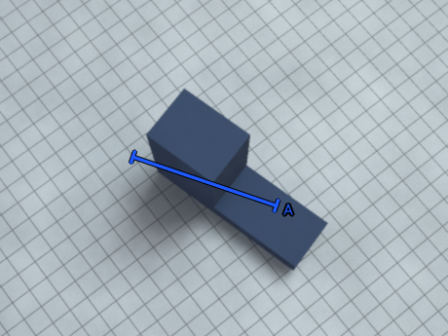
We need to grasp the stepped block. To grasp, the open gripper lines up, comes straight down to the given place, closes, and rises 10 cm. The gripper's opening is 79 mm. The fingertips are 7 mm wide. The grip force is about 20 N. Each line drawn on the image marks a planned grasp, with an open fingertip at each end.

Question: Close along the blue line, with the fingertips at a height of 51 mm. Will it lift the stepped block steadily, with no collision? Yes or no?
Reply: No
